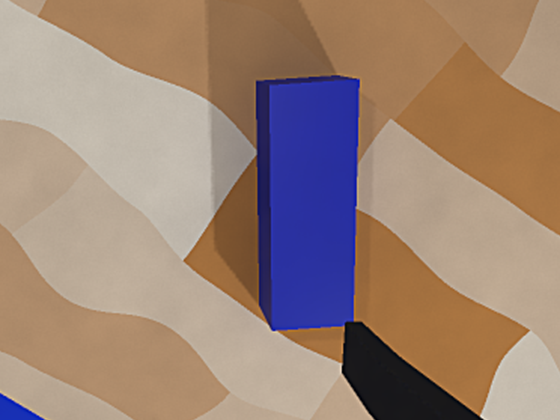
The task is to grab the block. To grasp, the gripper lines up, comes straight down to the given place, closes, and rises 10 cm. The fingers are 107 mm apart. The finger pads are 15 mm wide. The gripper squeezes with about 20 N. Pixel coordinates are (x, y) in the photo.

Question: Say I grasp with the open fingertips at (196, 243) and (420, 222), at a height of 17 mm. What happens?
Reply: It's held firmly, and lifts cleanly.
